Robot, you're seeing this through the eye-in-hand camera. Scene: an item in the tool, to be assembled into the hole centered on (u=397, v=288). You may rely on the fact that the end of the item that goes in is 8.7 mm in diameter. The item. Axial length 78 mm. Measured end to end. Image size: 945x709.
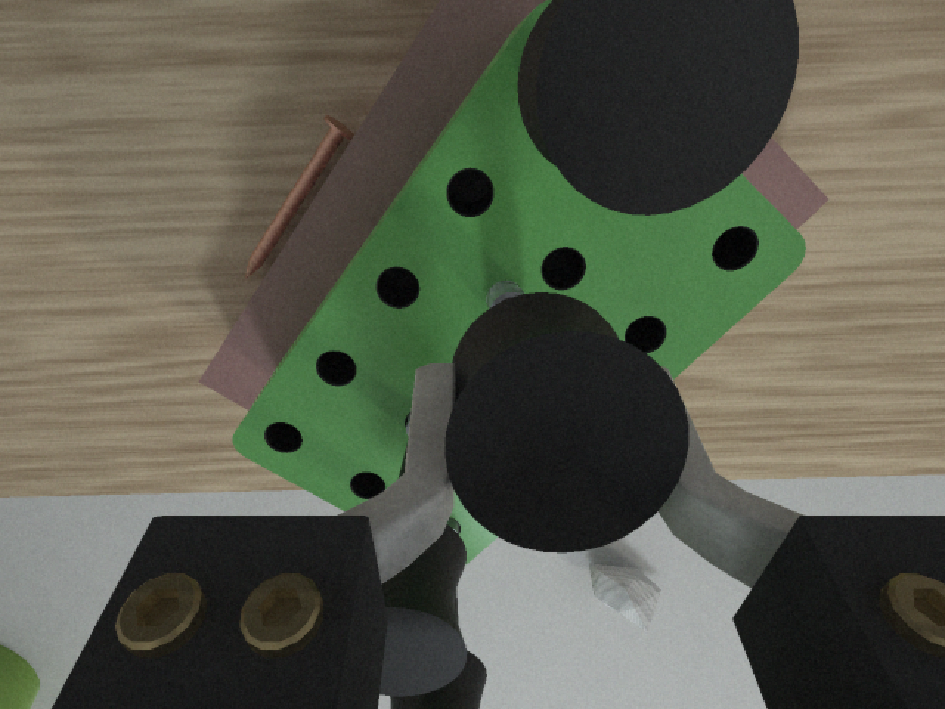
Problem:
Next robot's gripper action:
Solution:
Tilt the item's rear end 11° farther from the camera, pivoting on its tip. Move the item 24.9 mm left. Then slide it straight in.
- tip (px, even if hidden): [505, 298]
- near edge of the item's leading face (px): [507, 281]
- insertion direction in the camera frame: [0.00, -0.47, 0.88]
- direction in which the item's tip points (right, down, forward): [0.00, -0.30, 0.96]
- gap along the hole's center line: 0.9 mm
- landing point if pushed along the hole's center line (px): [505, 297]
